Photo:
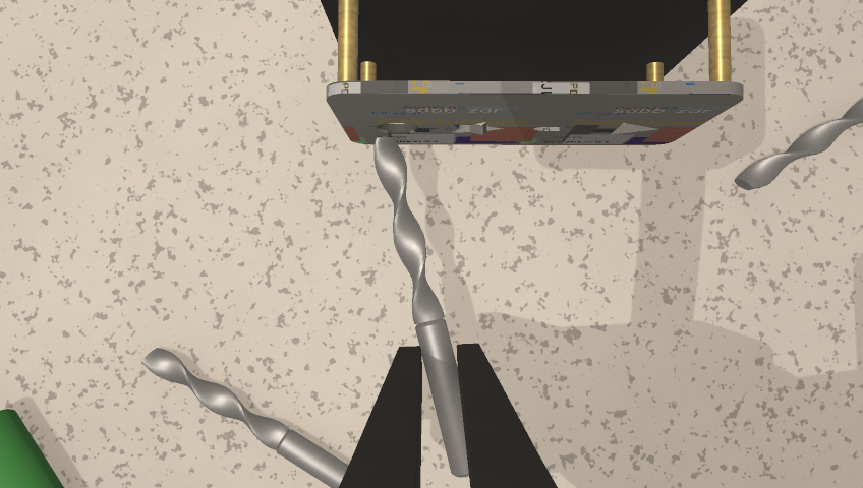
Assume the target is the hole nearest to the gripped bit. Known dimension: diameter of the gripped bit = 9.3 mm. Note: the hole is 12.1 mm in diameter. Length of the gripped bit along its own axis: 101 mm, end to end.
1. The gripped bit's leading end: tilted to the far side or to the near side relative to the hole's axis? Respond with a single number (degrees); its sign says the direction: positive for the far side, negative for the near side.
0
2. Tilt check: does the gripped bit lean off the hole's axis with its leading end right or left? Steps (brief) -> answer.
Leading end at (384, 139)
50 mm back along its center line: (425, 302)
If it were straight, that would be at (382, 308)
The difference has a component of 42.4 px right
At about 3.4 px/mm, that's 42.4 / 3.4 = 12.5 mm
Its back end leans asin(12.5 / 50) = 14° that way, so its leading end points left
So: left
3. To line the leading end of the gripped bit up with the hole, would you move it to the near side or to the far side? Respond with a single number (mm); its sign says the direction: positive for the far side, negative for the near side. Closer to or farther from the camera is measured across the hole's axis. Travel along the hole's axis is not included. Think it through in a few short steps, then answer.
Leading end at (384, 139), hole at (397, 128)
Gap along the axis ≈ 3.1 mm
Pushed straight in, it lands at (384, 129)
Its miss has a component of 0.9 px to the far side
Scale that way ≈ 0.82 px/mm
Offset = 0.9 / 0.82 = 1.1 mm
So: -1.1
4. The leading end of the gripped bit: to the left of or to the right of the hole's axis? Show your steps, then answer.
Leading end at (384, 139), hole at (397, 128)
Gap along the axis ≈ 3.1 mm
Pushed straight in, it lands at (384, 129)
Its miss has a component of 13.4 px left
Scale that way ≈ 3.37 px/mm
Offset = 13.4 / 3.37 = 4.0 mm
So: left
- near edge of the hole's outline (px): (398, 123)
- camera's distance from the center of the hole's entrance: 19.1 cm
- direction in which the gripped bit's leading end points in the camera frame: [-0.24, -0.97, 0.03]
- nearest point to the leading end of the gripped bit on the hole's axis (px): (397, 138)
